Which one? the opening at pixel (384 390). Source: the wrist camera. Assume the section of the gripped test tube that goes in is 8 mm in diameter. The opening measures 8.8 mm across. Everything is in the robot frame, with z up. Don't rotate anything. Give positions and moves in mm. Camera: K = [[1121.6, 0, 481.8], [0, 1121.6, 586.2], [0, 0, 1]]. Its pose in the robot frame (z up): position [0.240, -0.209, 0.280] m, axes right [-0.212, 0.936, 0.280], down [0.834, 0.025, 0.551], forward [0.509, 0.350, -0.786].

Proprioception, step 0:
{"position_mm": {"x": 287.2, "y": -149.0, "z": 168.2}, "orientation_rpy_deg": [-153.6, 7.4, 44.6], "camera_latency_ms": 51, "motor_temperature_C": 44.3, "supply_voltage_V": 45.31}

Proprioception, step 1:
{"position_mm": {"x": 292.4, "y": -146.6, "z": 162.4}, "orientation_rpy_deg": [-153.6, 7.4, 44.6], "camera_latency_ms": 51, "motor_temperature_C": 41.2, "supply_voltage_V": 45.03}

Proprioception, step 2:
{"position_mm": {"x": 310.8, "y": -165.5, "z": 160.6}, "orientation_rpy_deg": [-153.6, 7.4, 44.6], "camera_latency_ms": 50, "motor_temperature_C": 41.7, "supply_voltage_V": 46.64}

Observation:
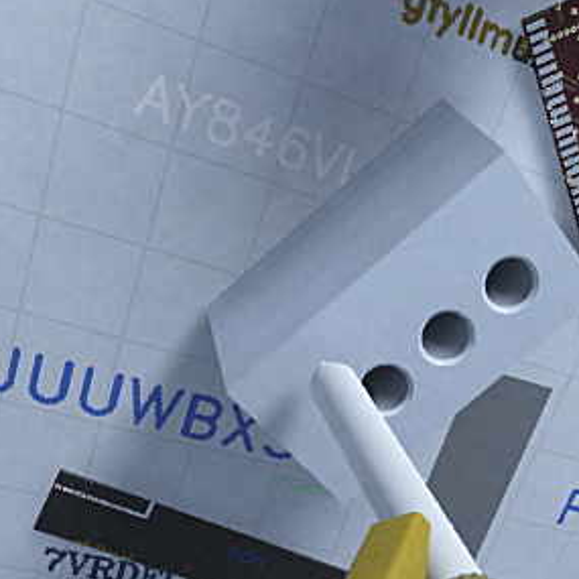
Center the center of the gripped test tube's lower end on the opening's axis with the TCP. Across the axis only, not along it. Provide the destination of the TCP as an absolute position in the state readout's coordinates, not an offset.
{"x": 315.5, "y": -153.1, "z": 160.6}

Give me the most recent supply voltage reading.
46.64 V

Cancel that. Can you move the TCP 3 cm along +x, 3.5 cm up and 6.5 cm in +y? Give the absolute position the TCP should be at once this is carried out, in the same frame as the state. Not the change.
{"x": 340.8, "y": -100.5, "z": 195.6}

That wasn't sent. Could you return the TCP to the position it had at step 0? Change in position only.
{"x": -23.6, "y": 16.5, "z": 7.6}
